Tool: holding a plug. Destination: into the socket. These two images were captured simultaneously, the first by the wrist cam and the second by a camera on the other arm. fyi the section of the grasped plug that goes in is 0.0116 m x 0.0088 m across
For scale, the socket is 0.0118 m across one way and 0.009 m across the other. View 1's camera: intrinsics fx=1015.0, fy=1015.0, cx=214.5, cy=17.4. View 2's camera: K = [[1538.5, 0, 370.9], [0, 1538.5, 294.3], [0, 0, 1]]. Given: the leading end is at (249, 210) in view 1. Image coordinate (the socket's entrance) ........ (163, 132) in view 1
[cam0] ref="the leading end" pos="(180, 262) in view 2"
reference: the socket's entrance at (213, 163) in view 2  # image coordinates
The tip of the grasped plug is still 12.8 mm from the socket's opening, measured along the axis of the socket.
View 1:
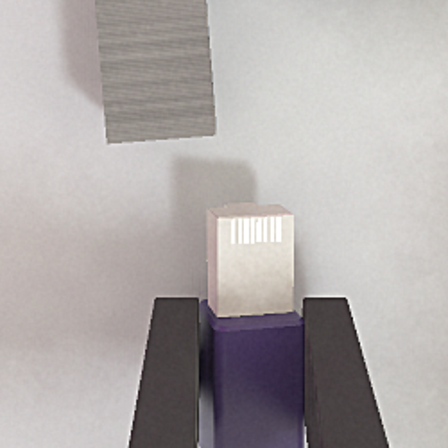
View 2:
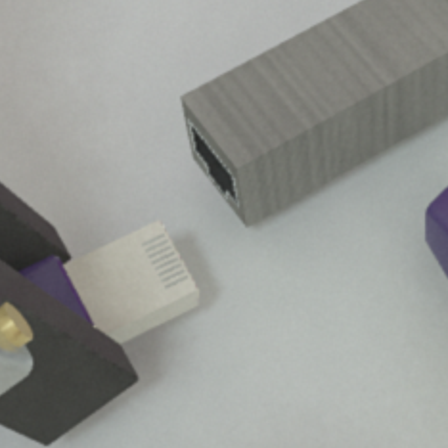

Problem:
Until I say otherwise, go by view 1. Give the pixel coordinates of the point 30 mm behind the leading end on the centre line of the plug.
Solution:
(249, 407)
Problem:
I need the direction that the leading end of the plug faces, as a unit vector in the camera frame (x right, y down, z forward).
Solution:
[0.00, -1.00, -0.04]
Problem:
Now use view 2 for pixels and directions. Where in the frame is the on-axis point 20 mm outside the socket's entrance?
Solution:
(93, 229)
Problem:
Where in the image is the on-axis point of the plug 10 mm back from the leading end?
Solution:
(115, 293)
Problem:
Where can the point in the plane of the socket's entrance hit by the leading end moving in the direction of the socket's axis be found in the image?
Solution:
(257, 218)
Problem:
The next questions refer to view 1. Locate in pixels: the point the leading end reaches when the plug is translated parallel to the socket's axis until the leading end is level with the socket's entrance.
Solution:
(243, 125)
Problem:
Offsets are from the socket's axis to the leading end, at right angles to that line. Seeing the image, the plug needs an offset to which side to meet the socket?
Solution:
The left
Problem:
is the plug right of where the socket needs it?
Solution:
yes
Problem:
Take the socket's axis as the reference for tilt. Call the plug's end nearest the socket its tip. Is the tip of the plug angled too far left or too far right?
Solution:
Too far right
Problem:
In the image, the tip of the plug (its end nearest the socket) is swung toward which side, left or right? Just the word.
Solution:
right
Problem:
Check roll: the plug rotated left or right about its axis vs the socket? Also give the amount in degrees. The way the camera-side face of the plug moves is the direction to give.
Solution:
Right, 13 degrees
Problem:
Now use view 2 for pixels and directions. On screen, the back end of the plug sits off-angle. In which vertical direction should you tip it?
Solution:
Down
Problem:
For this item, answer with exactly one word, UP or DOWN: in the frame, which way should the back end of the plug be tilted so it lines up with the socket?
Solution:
DOWN
